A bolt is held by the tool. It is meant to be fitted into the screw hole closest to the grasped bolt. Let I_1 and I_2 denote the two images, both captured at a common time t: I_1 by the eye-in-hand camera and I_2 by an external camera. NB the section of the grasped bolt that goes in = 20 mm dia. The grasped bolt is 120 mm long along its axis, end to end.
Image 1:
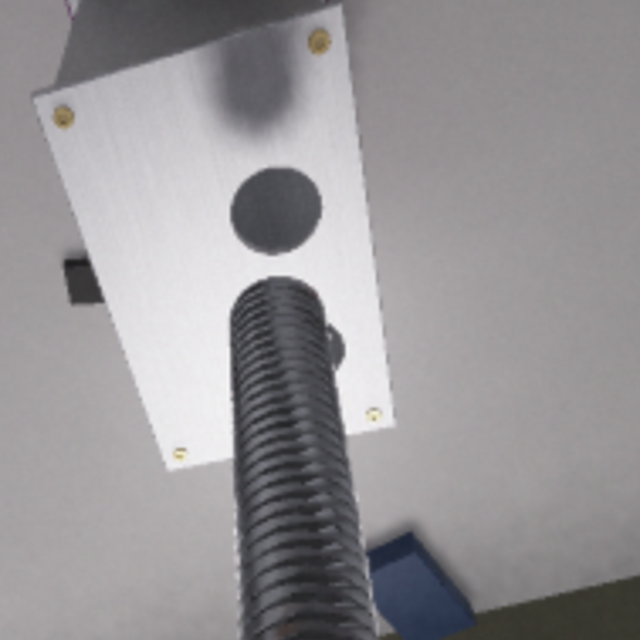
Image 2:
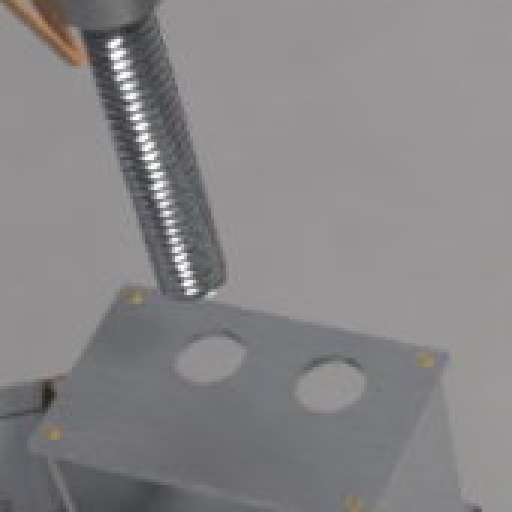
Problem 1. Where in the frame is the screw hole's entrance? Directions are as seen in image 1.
(276, 212)
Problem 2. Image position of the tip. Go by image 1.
(276, 317)
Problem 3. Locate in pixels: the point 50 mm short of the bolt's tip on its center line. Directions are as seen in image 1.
(292, 477)
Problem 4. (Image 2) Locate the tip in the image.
(193, 279)
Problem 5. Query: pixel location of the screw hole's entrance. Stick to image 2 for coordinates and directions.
(209, 355)
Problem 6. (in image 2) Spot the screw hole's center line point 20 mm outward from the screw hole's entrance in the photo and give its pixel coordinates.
(196, 310)
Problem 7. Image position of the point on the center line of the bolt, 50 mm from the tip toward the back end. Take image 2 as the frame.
(155, 150)
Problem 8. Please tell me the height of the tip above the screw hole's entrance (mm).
37 mm
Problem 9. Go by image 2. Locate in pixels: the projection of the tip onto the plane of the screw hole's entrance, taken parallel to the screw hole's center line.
(217, 365)
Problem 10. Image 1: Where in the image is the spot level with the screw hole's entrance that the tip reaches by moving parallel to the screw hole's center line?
(267, 231)
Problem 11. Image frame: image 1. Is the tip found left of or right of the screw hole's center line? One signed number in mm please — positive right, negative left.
-2
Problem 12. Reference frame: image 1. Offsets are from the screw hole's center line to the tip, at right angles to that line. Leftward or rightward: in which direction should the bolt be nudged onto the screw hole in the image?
Rightward
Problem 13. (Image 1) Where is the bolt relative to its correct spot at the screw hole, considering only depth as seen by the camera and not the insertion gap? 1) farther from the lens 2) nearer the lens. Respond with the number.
1
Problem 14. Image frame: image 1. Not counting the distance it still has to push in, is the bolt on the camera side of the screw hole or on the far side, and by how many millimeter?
On the far side, 4 mm.
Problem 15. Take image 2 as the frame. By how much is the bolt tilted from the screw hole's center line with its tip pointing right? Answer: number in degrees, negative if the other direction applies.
0
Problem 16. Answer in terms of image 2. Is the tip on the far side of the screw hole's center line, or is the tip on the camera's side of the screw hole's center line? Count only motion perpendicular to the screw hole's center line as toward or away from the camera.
camera's side
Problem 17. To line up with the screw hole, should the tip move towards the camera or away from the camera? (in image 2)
away
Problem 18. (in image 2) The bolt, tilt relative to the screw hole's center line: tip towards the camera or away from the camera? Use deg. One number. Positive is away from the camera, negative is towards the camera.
0
